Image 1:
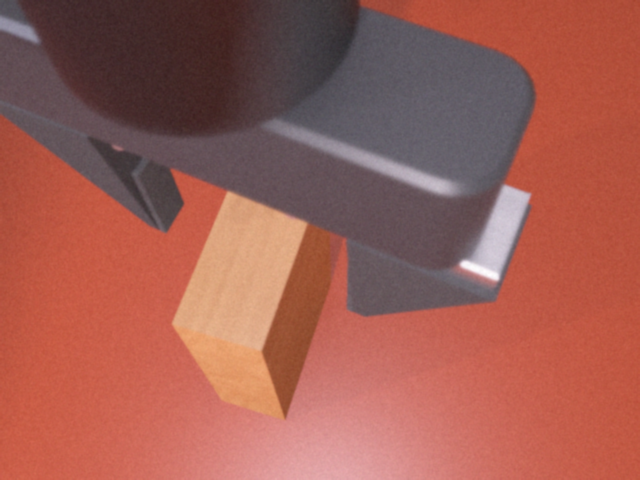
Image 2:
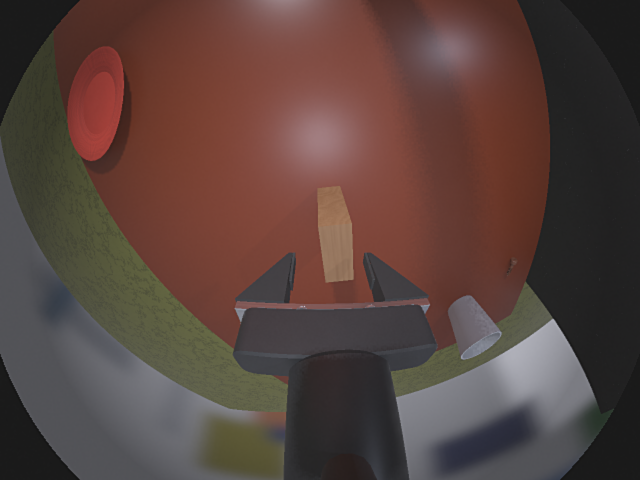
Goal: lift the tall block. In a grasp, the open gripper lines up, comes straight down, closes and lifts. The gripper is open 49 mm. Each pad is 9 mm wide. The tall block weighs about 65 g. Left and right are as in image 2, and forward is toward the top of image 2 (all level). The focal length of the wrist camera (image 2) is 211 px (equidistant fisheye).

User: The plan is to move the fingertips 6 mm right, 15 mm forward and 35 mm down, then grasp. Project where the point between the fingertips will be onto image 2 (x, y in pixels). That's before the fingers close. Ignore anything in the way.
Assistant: (335, 217)

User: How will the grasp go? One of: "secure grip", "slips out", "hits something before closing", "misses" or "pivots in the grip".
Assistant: secure grip
